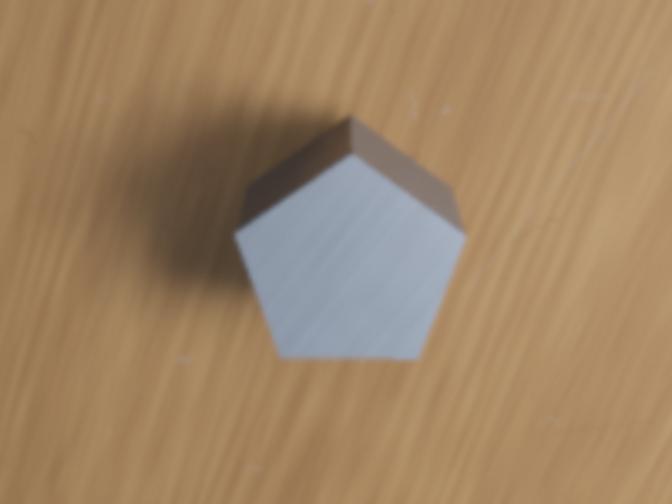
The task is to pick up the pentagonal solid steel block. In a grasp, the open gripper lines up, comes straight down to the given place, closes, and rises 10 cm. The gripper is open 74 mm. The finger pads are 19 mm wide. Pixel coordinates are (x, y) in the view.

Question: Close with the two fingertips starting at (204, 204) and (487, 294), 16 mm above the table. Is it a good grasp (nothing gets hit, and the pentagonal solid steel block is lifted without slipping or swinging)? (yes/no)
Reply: yes
